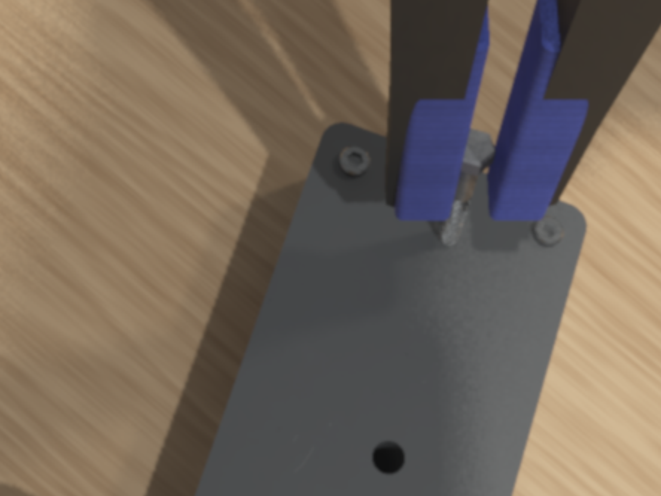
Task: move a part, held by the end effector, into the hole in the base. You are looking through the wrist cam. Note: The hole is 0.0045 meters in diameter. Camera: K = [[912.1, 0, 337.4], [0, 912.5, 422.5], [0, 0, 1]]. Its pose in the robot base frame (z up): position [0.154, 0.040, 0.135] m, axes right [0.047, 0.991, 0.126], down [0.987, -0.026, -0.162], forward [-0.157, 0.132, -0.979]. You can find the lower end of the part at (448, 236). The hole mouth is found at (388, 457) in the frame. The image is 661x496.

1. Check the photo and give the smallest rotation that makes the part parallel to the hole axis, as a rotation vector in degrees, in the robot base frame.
[-5, 8, 0]

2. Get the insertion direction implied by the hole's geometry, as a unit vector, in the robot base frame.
[0.00, 0.00, -1.00]

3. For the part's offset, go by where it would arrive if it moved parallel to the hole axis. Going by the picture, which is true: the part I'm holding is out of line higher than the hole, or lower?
higher

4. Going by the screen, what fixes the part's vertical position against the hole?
Bring it lower

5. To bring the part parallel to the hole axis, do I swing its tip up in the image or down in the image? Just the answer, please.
up

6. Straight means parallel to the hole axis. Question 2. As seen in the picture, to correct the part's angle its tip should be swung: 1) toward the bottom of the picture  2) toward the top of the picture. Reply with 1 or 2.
2

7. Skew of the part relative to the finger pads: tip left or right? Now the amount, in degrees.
1 degree left

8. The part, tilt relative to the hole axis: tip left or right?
right

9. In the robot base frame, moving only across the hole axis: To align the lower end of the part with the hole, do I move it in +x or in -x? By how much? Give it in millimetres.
30.7 mm +x

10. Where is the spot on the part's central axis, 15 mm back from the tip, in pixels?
(465, 177)

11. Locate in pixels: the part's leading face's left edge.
(437, 236)

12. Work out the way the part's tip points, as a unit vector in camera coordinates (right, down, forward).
[-0.03, 0.29, 0.96]

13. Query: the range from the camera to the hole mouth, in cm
12.2 cm

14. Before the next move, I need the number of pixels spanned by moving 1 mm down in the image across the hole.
7.5

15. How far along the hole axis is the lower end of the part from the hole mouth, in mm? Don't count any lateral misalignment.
Can't tell exactly when looking along the axis: about 0 to 2 mm. A side view would help.

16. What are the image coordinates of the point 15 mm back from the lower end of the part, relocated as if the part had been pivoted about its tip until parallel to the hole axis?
(478, 192)

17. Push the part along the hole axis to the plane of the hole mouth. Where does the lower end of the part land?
(447, 237)
